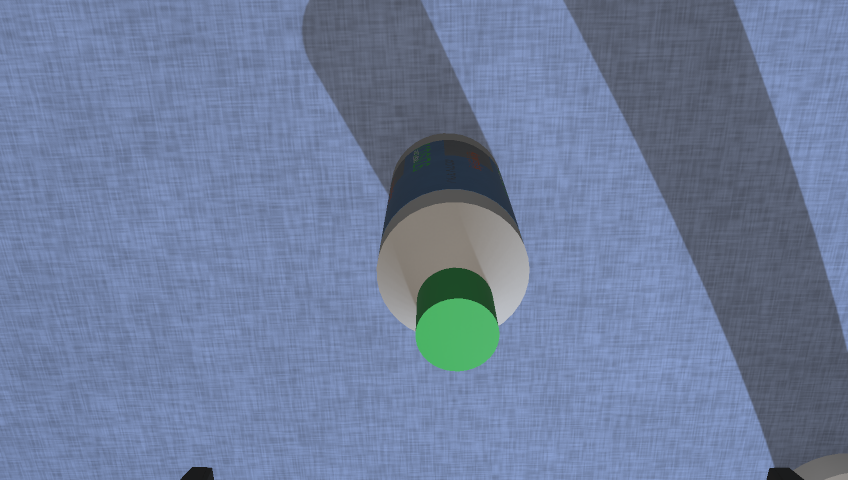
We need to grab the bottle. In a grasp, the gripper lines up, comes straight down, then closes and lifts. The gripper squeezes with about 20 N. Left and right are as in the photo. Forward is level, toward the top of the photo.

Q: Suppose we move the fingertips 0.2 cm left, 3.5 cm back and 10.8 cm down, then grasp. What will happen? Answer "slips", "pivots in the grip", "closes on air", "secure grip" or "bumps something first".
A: secure grip
